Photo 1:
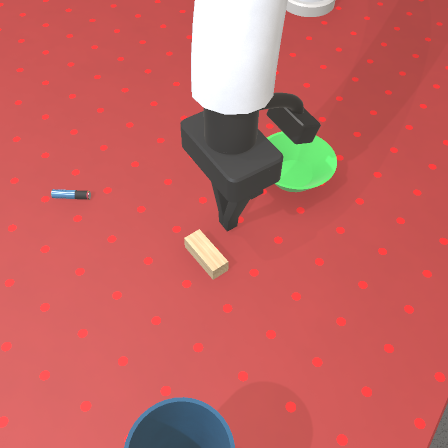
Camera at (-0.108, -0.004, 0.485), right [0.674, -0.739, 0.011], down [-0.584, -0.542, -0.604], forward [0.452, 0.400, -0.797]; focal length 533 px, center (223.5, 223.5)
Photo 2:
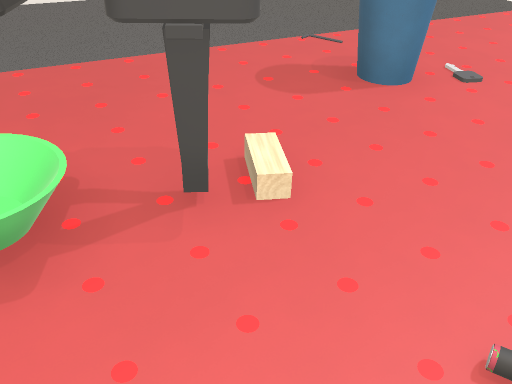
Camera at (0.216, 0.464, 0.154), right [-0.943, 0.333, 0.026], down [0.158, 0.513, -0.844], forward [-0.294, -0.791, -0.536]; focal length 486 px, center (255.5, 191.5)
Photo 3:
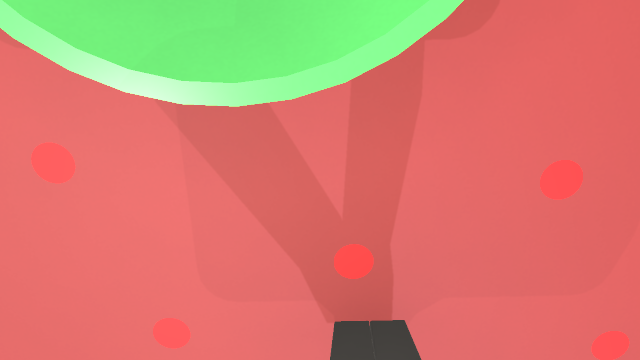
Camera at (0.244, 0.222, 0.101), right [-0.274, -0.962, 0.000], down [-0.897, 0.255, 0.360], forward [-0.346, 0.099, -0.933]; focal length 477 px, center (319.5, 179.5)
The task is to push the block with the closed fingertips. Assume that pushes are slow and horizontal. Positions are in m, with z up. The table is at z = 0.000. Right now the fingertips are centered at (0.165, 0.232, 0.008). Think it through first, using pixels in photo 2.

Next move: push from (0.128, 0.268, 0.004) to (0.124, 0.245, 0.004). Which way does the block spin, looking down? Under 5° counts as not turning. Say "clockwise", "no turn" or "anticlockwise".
Center of mass: (266, 164)
Path: (280, 213) to (272, 190)
The line of the push goes through the center of mass.
That leaves almost no lever to turn it.
Answer: no turn
